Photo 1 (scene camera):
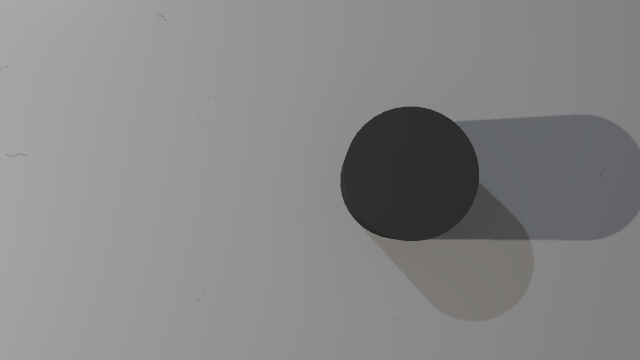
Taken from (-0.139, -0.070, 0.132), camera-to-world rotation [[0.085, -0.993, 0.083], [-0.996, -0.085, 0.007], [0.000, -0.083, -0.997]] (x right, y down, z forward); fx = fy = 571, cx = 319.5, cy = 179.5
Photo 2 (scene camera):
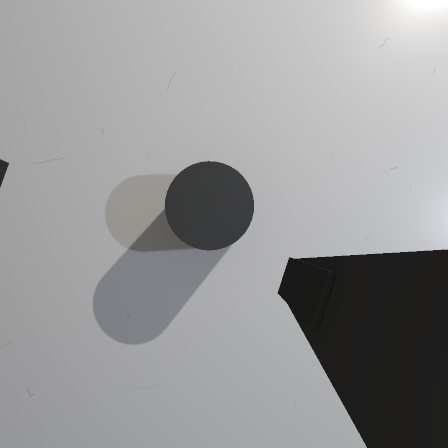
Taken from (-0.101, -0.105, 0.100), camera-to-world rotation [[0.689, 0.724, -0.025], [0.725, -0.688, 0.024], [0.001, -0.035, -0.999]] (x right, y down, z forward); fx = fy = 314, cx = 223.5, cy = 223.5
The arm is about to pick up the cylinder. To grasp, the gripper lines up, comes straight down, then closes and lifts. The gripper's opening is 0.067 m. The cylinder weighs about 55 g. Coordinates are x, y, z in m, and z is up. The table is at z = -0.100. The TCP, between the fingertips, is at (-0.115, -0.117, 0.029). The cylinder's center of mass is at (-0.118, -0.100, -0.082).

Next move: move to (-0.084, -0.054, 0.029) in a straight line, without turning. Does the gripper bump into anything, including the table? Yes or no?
No
